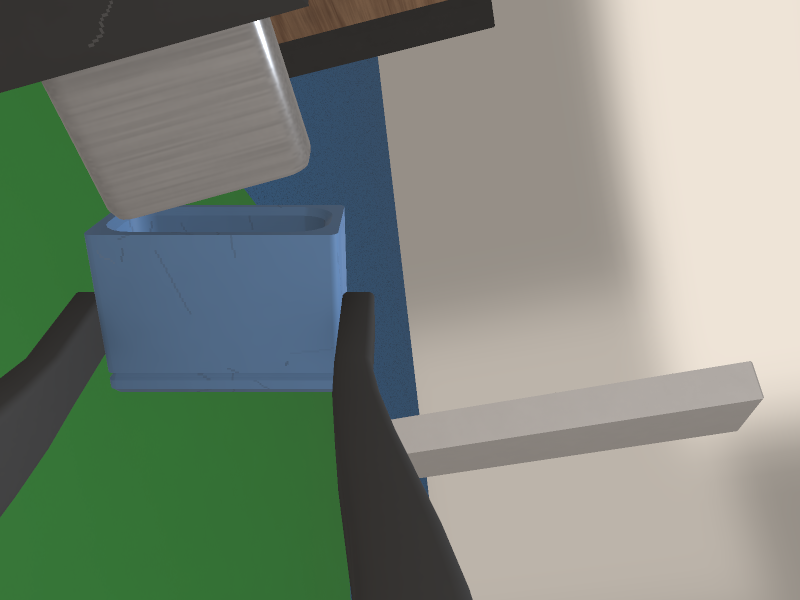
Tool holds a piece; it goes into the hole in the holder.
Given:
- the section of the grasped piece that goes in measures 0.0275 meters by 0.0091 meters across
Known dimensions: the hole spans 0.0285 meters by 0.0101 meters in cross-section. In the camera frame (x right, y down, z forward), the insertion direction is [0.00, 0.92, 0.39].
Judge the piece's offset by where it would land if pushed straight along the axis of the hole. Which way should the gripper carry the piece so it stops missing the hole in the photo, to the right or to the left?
It should carry it to the right.
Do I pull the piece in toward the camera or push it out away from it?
Push it out away from the camera, 2.3 mm.
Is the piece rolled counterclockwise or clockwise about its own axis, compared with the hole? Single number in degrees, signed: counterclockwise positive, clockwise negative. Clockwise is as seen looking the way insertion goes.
6
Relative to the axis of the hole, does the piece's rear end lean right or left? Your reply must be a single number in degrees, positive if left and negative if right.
16
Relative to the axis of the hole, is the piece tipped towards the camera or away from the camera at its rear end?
towards
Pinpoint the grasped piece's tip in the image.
(213, 183)
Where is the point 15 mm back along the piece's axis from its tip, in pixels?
(167, 73)
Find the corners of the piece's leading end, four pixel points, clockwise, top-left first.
(126, 196), (307, 146), (309, 170), (113, 224)
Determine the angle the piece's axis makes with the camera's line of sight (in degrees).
70
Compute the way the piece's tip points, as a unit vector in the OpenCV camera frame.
[0.23, 0.80, 0.56]
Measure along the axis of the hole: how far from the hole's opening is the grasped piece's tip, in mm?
5.5 mm
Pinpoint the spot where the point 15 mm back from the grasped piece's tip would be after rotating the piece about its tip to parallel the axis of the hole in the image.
(201, 65)
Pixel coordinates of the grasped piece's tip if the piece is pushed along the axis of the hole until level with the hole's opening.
(217, 223)
